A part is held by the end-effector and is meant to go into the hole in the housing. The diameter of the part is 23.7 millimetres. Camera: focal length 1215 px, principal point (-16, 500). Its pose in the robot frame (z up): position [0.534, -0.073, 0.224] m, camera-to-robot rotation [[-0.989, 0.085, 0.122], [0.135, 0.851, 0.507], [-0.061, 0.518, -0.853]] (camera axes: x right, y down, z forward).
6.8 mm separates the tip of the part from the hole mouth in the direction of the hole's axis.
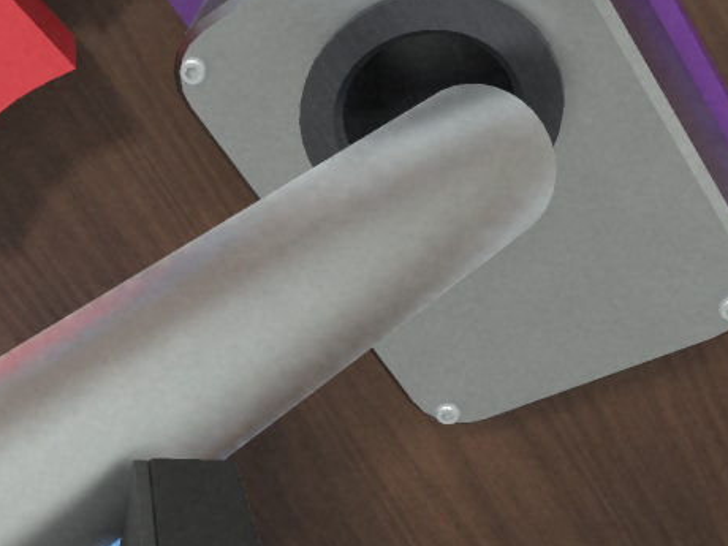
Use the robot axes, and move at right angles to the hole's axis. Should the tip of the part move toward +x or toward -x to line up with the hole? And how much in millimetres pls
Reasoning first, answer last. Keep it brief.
Move to the right ≈ -8.1 mm, along [-0.94, 0.14, 0.30]
Move away from the viewer ≈ -3.1 mm, along [0.06, 0.97, -0.24]
x: -8.1 × -0.94 + -3.1 × 0.06 = 7.4 mm
=> 7.4 mm +x

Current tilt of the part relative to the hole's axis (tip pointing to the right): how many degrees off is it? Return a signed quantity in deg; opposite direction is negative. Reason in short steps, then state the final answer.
Tip at (474, 166)
50 mm back along its center line: (265, 308)
If it were straight, that would be at (437, 381)
The difference has a component of 183.8 px to the left
At about 8.56 px/mm, that's 183.8 / 8.56 = 21.5 mm
Its rear end leans asin(21.5 / 50) = 25° that way, so its tip points to the right
=> 25

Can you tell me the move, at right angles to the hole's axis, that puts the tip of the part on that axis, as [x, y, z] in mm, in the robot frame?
[7.4, -4.1, -1.7]

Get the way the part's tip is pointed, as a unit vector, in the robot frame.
[-0.69, -0.07, -0.72]

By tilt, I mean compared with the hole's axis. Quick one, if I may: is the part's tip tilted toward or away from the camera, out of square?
Away

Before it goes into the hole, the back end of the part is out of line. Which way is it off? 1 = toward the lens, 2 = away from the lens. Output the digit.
1

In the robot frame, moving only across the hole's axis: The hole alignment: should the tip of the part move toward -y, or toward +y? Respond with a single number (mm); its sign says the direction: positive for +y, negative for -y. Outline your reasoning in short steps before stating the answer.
Move to the right ≈ -8.1 mm, along [-0.94, 0.14, 0.30]
Move away from the viewer ≈ -3.1 mm, along [0.06, 0.97, -0.24]
y: -8.1 × 0.14 + -3.1 × 0.97 = -4.1 mm
=> -4.1

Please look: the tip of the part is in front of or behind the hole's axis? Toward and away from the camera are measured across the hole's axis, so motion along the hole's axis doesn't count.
behind

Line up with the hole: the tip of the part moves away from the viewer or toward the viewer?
toward

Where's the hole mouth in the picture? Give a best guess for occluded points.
(425, 117)

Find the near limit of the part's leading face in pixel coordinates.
(495, 87)

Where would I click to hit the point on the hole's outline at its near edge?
(440, 38)

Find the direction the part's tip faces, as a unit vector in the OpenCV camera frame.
[0.72, -0.49, 0.49]

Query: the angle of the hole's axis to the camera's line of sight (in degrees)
28

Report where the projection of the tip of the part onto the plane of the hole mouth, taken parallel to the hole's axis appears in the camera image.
(479, 142)

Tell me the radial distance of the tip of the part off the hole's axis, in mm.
8.7
